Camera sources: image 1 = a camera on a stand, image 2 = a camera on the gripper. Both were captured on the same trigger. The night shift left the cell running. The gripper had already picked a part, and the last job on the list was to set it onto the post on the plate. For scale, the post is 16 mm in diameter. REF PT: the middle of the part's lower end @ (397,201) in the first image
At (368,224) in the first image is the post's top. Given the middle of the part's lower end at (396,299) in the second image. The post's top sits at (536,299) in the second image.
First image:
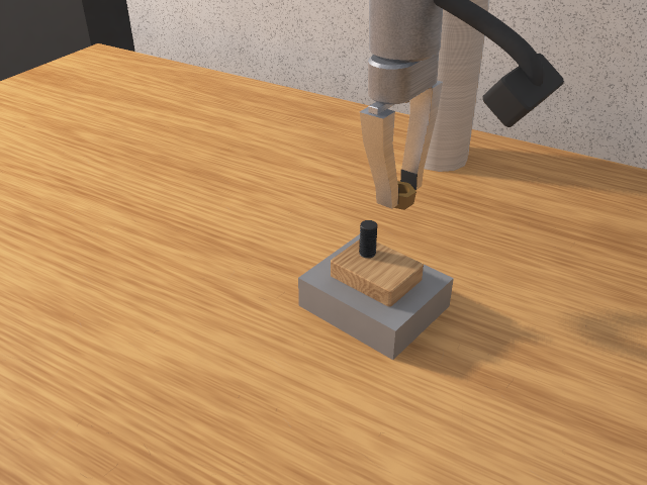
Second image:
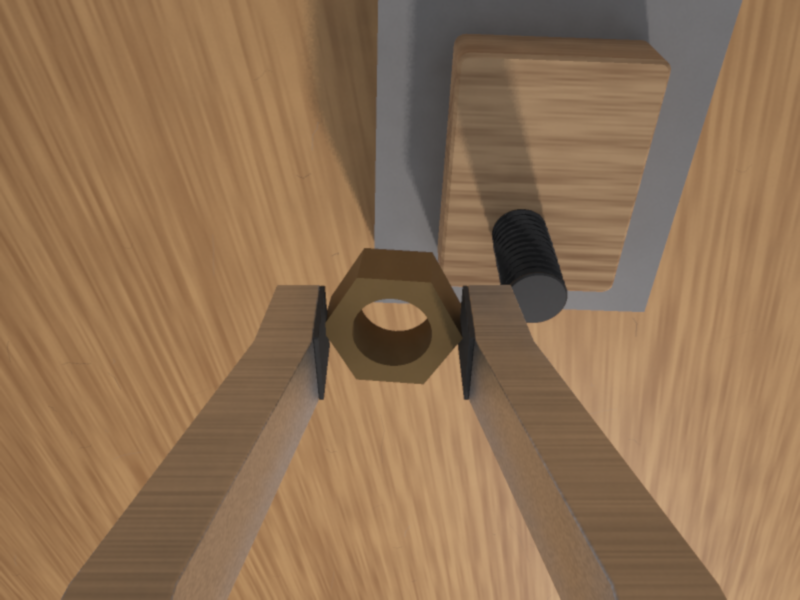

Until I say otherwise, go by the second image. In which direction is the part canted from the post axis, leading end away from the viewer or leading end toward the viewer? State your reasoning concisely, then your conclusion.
If it were straight, the part would be seen about 36° from end-on
It's seen about 31° from end-on
Its back end leans 36 - 31 = 5° toward the viewer, so its leading end points away from the viewer
So: Away

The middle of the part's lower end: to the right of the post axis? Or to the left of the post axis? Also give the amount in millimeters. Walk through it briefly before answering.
Leading end at (396,299), post at (536,299)
Gap along the axis ≈ 10.8 mm
Pushed straight on, it lands at (397,273)
Its miss has a component of 135.0 px to the left
Scale that way ≈ 4.15 px/mm
Offset = 135.0 / 4.15 = 32.5 mm
So: 32.5 mm left

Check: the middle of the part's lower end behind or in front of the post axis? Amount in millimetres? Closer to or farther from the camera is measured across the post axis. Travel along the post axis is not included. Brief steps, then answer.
The second image: leading end at (396,299), post at (536,299)
The first image: leading end at (397,201), post at (368,224)
Let g be the gap along the axis, d the offset away from the second image's camera, and s the offset to the right in the second image
s ≈ -32.5 mm
In the second image it looks -7.5 mm out along the axis: 0.61 g + 0.78 d + 0.13 s = -7.5
In the first image it looks 25.2 mm across the axis (right is positive): -0.91 d - 0.42 s = 25.2
Solving: g = 10.9 mm, d = -12.7 mm
So: 12.7 mm in front

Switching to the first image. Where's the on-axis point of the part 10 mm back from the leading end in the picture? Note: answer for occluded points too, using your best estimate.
(399,192)

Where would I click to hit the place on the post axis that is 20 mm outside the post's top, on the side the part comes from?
(369,205)

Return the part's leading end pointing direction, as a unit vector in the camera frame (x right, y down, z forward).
[-0.10, 0.80, 0.59]

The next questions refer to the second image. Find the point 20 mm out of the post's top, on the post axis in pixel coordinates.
(549,353)

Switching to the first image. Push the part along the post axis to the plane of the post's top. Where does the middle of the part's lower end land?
(396,211)
